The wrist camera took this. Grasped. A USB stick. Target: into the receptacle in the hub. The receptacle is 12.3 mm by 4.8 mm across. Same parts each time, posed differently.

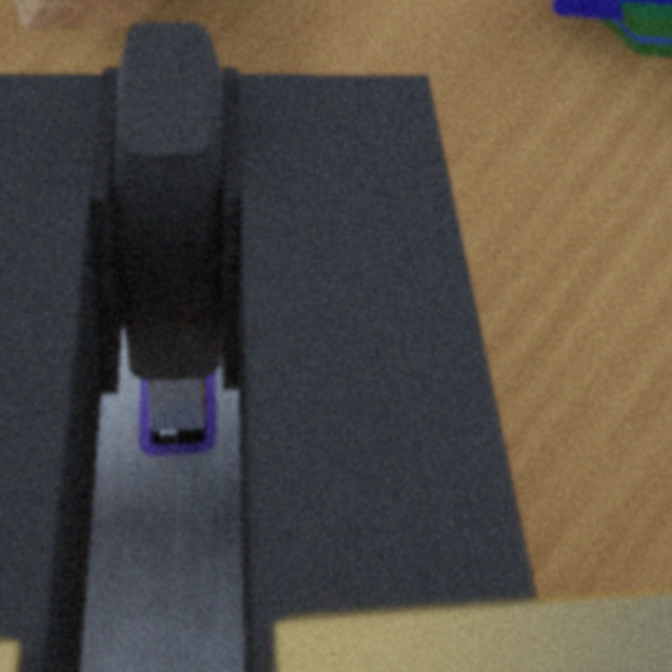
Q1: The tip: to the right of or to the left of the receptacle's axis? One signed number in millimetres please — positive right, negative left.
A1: 0.0
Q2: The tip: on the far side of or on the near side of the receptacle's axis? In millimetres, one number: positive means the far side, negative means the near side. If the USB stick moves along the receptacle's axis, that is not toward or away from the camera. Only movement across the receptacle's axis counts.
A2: 0.0
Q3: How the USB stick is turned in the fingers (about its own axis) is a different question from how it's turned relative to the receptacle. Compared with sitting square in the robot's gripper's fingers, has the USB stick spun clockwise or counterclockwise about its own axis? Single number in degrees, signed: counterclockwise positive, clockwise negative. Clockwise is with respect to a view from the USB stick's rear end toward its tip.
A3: 0
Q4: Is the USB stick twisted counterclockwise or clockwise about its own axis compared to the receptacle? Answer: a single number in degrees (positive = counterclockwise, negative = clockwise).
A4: 0
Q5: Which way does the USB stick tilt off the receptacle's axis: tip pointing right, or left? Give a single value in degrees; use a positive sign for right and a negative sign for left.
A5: 0
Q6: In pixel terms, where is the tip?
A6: (178, 367)
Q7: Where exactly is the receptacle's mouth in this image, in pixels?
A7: (178, 379)

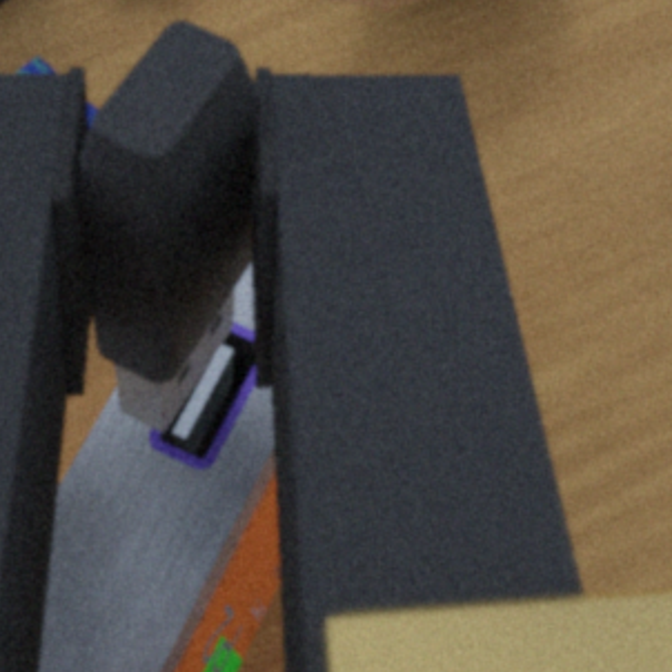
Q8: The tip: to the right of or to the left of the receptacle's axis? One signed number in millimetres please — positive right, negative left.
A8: -3.0
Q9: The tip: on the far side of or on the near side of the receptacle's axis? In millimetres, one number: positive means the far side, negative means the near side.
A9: -0.4
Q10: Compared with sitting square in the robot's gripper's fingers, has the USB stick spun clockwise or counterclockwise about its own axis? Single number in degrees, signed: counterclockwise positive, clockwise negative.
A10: -31
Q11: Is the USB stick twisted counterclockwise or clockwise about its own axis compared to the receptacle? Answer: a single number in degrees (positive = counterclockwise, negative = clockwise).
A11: -3
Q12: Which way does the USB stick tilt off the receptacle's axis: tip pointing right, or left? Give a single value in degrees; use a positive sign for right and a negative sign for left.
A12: 0
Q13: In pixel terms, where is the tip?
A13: (178, 366)
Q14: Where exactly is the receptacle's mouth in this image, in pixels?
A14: (212, 391)

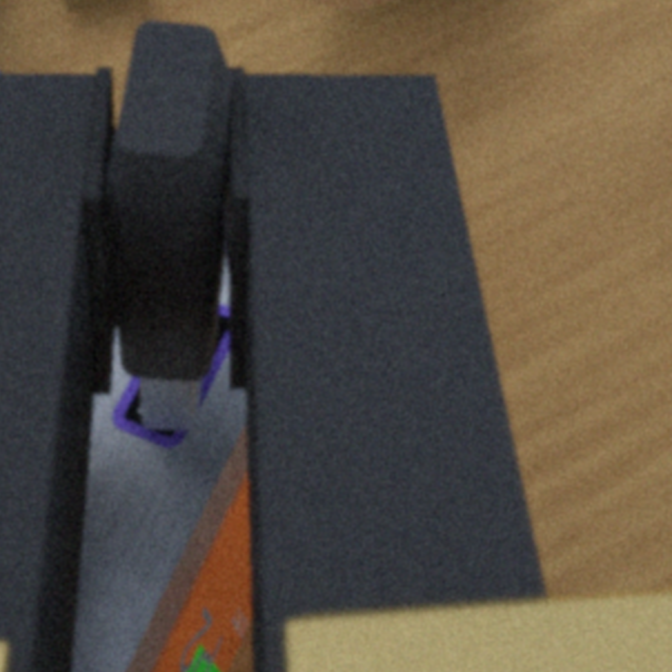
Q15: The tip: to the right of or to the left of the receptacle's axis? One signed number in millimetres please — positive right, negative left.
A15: -0.1
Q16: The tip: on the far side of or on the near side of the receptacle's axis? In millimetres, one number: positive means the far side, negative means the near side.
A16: -0.1
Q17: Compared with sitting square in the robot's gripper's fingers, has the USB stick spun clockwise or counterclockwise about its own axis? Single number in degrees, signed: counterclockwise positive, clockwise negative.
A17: -7
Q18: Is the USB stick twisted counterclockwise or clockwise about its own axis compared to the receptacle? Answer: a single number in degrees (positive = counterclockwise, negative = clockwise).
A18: +19
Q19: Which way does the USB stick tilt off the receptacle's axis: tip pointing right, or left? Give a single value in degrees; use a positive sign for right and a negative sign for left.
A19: 0
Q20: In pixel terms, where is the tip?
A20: (178, 366)
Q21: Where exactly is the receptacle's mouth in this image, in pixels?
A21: (179, 367)

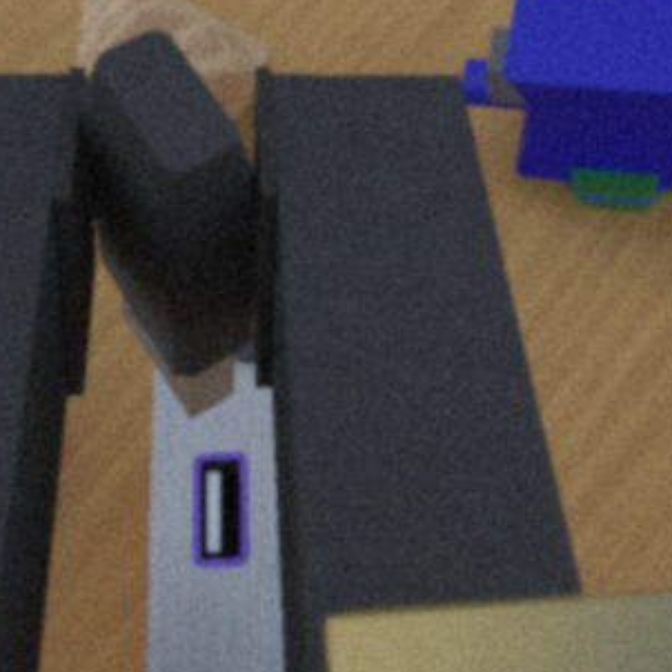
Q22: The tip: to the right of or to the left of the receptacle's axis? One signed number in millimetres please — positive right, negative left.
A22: -4.2
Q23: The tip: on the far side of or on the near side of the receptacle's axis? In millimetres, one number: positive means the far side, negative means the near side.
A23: -3.9
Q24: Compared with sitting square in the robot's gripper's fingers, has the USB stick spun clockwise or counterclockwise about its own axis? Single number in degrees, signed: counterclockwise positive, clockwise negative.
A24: +31
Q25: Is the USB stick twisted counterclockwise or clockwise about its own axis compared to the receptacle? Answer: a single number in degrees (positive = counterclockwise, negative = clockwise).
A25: +31
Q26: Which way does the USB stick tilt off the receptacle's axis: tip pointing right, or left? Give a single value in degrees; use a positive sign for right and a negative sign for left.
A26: 0
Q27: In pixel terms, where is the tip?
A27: (178, 354)
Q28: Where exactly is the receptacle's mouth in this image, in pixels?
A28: (220, 508)

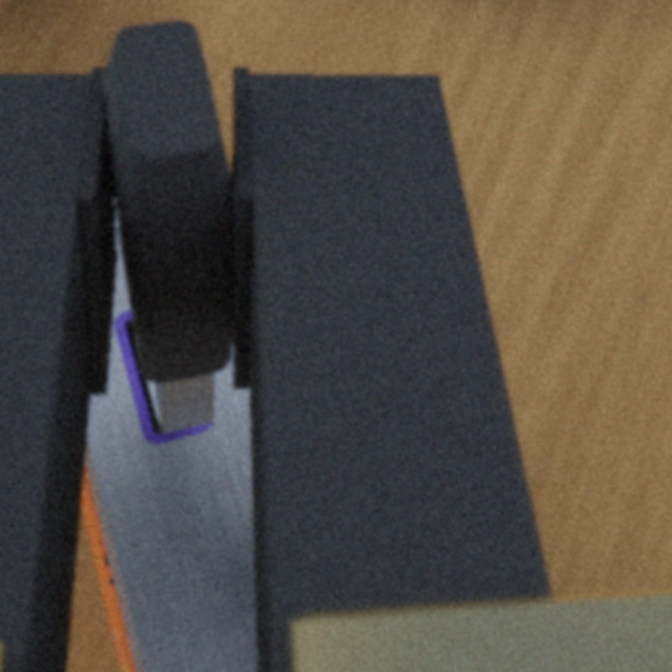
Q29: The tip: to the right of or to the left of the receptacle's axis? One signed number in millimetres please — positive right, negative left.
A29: +1.3
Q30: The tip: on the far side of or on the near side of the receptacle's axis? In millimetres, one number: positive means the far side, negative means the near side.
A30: -4.6
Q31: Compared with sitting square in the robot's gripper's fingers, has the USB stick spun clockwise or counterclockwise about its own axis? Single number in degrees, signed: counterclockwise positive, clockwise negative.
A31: +10
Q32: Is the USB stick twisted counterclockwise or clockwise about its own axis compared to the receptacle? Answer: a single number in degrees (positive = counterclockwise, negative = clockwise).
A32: -5
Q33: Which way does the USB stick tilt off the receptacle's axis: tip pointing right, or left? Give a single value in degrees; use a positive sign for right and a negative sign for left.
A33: +2
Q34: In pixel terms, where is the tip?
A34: (177, 367)
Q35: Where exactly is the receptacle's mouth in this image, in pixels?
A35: (163, 370)

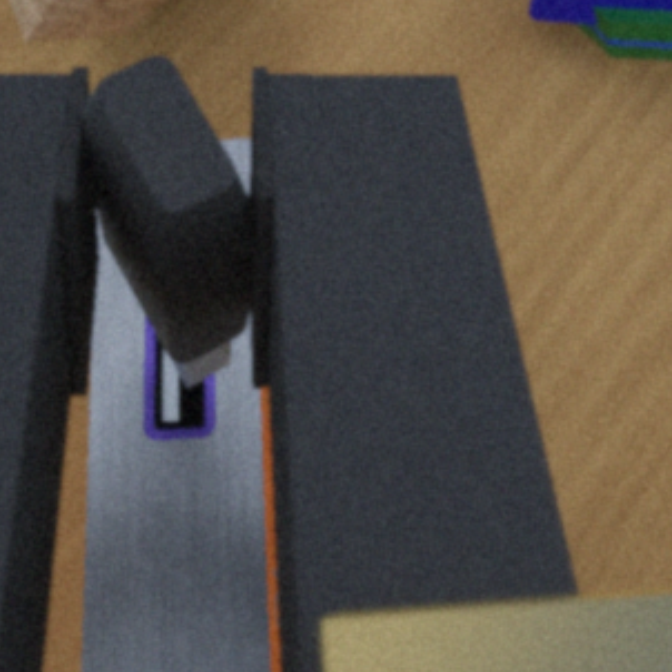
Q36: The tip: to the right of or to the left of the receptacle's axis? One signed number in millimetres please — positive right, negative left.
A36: 0.0
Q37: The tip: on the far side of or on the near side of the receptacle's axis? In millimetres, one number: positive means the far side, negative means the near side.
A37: +0.1
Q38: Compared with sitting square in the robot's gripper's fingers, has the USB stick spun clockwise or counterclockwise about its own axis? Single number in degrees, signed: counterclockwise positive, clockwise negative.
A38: +28
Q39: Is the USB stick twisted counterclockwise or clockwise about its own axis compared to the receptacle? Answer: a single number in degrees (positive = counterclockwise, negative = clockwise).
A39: +27
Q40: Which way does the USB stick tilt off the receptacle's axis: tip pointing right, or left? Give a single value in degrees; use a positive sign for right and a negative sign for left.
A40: 0
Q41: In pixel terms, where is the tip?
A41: (177, 320)
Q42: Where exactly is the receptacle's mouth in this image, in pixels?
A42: (179, 369)

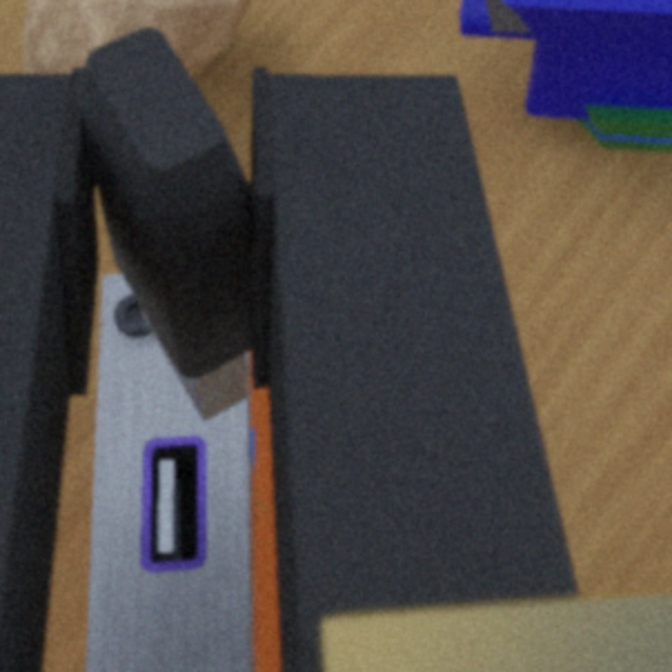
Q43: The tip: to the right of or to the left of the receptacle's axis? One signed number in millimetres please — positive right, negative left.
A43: +4.4
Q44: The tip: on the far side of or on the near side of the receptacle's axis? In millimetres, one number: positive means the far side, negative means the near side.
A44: +2.9
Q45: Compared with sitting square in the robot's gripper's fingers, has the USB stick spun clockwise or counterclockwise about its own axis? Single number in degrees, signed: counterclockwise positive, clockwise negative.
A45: +28
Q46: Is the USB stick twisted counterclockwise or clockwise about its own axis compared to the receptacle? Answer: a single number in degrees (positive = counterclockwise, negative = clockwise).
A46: +28
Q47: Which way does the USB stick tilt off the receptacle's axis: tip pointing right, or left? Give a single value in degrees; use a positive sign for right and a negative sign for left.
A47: 0
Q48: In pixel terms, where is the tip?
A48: (195, 356)
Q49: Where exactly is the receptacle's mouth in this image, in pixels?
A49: (174, 502)

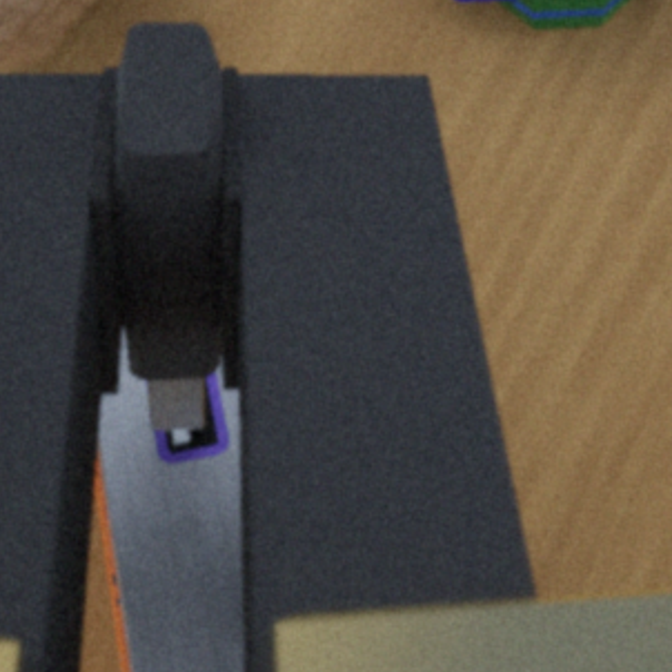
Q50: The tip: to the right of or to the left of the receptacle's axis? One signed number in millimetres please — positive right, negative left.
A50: -0.5
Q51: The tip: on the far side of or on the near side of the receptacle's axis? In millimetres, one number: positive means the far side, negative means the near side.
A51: -2.9
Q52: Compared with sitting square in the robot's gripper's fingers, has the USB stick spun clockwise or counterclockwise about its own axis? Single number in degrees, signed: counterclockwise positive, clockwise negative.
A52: 0
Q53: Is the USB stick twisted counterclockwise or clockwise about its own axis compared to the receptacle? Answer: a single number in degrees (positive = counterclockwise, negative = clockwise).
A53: -10
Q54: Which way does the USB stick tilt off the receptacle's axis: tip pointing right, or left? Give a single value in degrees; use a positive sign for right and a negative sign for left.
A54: +1
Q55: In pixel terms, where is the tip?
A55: (178, 367)
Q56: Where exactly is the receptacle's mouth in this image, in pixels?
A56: (183, 390)
